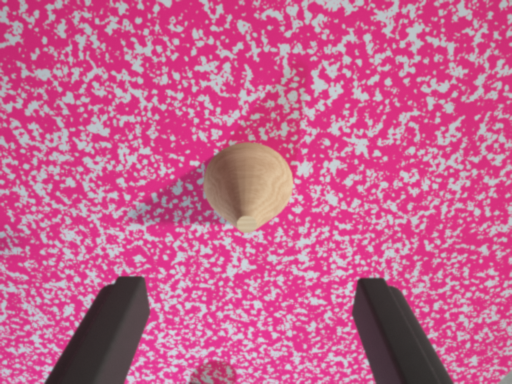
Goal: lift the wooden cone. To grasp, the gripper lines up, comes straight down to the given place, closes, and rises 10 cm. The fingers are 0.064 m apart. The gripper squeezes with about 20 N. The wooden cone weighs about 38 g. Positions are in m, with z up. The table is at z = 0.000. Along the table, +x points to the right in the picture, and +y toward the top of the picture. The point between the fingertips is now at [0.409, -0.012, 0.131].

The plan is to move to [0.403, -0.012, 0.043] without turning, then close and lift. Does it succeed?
No

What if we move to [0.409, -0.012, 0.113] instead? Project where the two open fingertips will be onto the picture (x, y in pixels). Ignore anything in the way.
[163, 258] and [340, 259]

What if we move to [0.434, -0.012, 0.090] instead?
[236, 225] and [387, 227]

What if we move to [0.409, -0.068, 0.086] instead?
[189, 318] and [315, 318]
